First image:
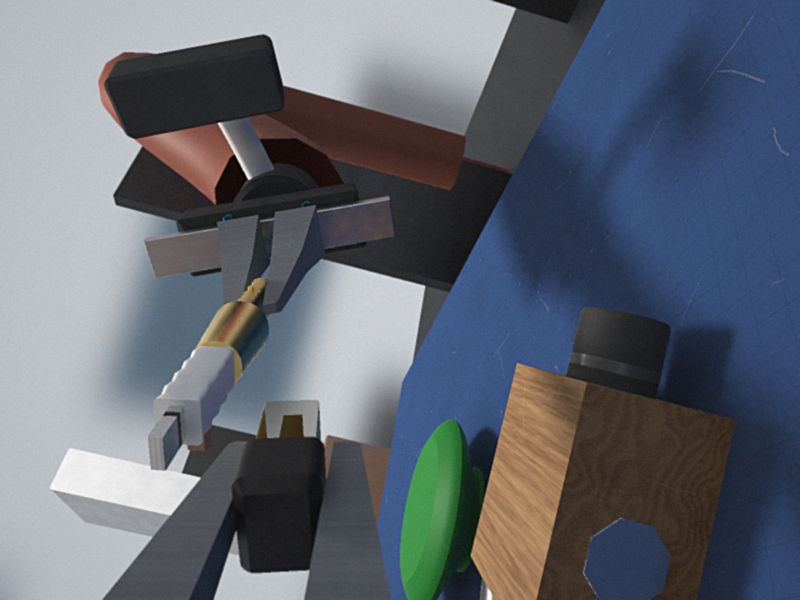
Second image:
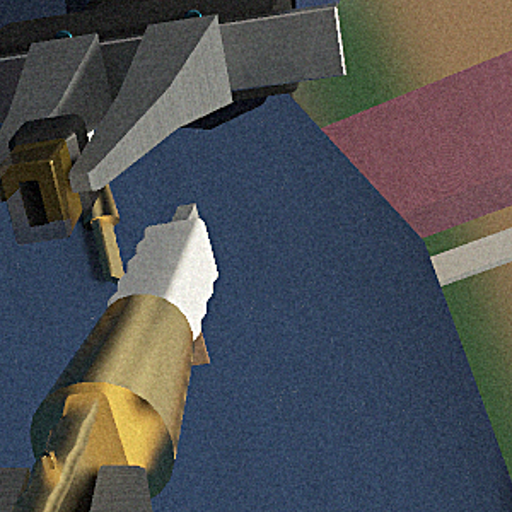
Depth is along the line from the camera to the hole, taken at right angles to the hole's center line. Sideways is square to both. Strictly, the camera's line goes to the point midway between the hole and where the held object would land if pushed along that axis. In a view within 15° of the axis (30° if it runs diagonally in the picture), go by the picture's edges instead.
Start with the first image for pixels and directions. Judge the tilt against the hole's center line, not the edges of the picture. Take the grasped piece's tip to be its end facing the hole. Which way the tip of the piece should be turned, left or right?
It should be turned to the right.
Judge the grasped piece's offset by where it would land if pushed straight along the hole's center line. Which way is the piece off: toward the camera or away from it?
Away from the camera, 15.5 mm.
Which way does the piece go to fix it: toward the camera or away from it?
Toward the camera, 15.5 mm.
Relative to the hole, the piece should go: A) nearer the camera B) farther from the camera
A
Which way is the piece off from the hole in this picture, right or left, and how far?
Left, 22.5 mm
